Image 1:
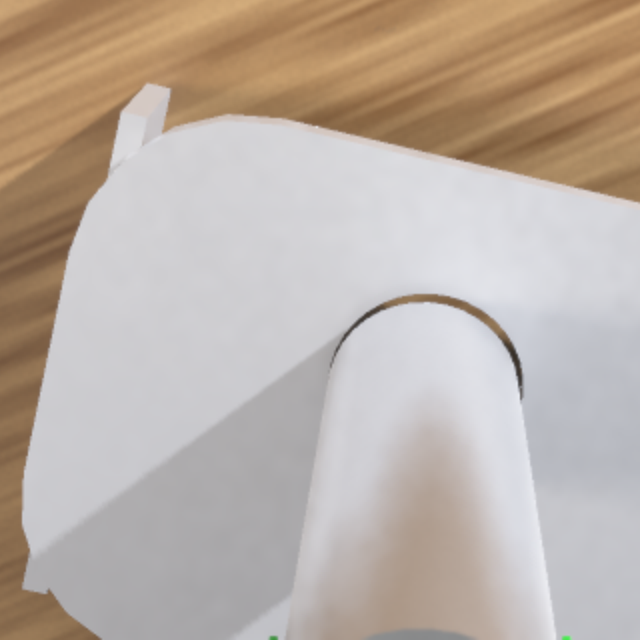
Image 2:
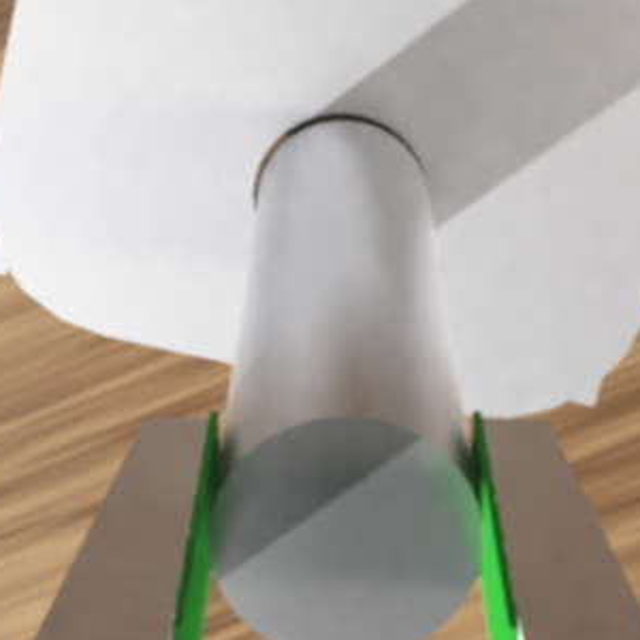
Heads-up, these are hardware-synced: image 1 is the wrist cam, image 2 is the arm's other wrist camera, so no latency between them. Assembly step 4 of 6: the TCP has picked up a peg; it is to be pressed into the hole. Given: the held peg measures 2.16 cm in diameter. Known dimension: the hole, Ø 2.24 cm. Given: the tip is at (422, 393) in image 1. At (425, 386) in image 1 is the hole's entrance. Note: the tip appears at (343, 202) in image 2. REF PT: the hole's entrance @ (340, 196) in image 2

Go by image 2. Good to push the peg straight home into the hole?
Yes. It's lined up and straight, so push it straight in.
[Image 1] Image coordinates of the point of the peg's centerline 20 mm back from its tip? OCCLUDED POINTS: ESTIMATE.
(422, 471)
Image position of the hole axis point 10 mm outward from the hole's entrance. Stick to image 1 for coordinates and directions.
(426, 423)
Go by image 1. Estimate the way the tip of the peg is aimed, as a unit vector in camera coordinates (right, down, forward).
[0.01, -0.20, 0.98]
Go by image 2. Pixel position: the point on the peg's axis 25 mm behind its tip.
(343, 294)
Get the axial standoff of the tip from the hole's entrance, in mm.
1.8
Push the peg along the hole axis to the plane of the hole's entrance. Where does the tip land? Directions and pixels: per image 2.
(343, 196)
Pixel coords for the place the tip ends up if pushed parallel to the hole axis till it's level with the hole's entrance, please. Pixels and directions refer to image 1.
(422, 387)
